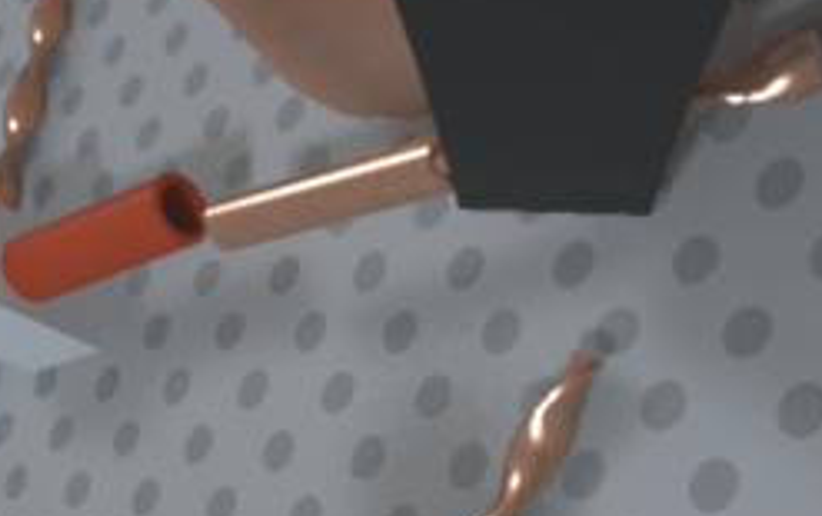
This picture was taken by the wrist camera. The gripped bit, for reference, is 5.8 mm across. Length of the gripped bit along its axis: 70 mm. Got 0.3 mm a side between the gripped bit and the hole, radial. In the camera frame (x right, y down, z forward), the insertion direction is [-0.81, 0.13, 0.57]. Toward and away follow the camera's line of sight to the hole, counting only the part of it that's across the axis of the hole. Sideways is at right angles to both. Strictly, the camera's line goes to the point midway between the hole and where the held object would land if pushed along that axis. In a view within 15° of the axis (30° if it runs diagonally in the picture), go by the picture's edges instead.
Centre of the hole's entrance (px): (183, 208)
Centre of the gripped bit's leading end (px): (220, 226)
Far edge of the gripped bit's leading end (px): (233, 221)
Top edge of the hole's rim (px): (171, 182)
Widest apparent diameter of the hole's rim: 57 px
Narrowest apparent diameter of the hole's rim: 38 px
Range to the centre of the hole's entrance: 17.3 cm
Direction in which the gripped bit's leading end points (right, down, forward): [-0.84, 0.08, 0.53]
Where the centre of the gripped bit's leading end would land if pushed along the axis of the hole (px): (169, 246)

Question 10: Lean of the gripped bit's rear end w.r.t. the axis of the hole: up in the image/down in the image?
Down

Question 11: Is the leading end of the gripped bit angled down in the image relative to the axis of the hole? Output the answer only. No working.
No

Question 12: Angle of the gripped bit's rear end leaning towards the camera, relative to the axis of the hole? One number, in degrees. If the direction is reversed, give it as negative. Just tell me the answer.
-1

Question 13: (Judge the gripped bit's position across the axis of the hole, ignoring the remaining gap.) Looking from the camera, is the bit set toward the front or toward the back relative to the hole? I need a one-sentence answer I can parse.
It is set toward the front.

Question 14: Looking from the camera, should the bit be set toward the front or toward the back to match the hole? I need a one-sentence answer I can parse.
It should be set toward the back.

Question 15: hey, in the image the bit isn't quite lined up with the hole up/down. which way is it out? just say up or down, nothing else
down

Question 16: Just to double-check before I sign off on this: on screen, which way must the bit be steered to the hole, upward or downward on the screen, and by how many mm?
Upward, 3.3 mm
